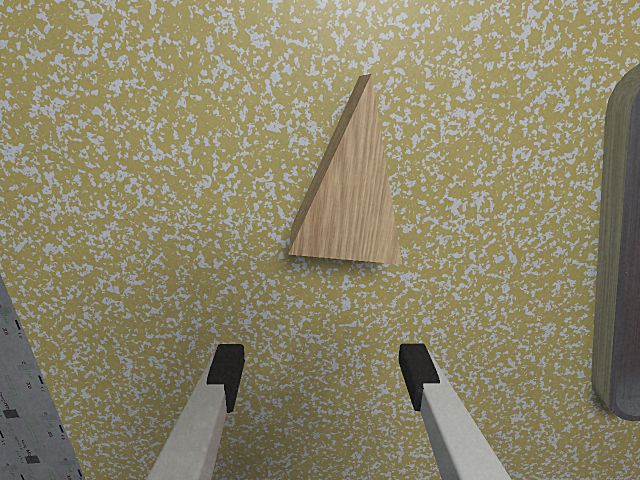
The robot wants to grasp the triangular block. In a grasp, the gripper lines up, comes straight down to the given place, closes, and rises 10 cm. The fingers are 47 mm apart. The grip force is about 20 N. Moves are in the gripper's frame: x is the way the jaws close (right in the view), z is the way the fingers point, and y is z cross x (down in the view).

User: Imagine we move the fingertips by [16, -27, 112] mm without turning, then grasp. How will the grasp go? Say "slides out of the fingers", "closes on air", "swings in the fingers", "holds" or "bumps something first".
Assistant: holds

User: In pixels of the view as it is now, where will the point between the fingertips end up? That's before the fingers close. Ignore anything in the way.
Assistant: [346, 184]

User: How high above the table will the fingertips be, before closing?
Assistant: 10 mm

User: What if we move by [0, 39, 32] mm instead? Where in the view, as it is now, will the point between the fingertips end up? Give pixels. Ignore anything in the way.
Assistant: [318, 384]

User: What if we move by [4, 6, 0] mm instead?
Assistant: [334, 369]
